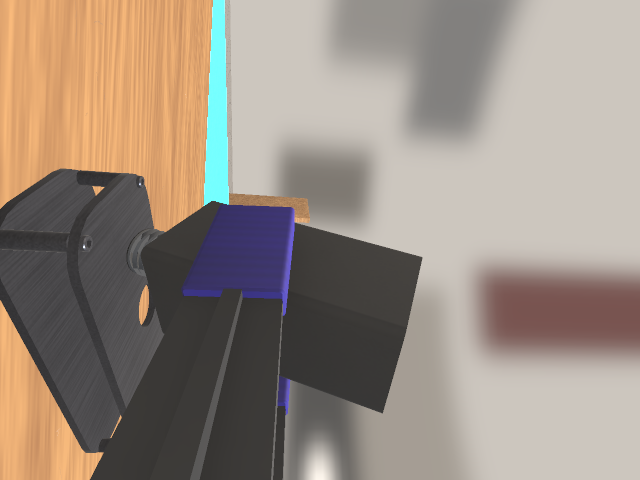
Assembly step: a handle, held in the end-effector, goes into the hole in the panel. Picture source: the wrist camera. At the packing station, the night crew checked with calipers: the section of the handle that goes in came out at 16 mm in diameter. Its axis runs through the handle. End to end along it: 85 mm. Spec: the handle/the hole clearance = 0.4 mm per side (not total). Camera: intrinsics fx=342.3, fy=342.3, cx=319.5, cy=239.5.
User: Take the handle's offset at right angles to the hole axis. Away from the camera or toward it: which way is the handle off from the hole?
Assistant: toward
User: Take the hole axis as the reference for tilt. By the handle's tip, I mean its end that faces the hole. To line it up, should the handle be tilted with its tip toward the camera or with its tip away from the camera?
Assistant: Tilt it 21° with its tip toward the camera.
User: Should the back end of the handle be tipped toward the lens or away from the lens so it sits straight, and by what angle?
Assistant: Away from the lens, 21°
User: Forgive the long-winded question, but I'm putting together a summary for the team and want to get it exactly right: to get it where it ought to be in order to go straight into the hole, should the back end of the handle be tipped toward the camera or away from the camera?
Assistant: Away
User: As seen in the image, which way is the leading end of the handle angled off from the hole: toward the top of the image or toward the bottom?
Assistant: top
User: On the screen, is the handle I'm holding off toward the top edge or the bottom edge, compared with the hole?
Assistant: top
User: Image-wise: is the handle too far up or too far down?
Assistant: Too far up
